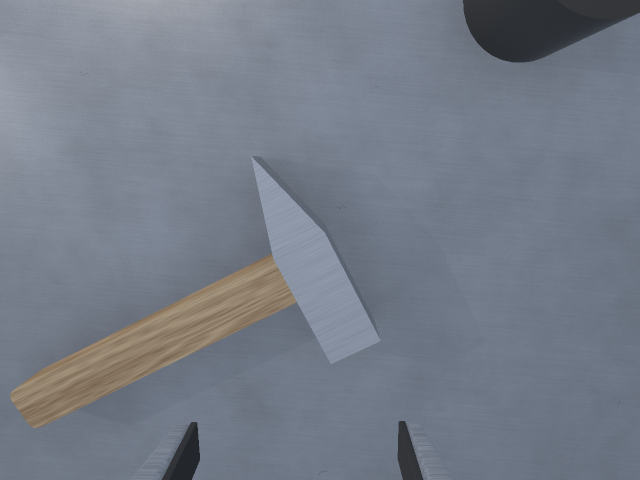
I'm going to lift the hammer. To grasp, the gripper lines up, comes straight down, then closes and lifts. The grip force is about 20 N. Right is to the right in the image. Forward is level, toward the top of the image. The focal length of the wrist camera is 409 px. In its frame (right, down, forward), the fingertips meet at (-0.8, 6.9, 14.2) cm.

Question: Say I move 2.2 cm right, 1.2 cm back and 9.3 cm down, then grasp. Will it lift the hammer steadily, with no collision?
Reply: No.

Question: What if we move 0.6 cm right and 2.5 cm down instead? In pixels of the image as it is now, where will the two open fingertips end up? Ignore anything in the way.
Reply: (231, 399) and (401, 398)

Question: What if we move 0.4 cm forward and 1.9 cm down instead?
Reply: (212, 400) and (389, 399)

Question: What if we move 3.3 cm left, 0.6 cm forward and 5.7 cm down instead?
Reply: (165, 349) and (308, 348)

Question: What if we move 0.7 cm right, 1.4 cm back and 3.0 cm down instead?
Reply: (238, 422) and (400, 421)
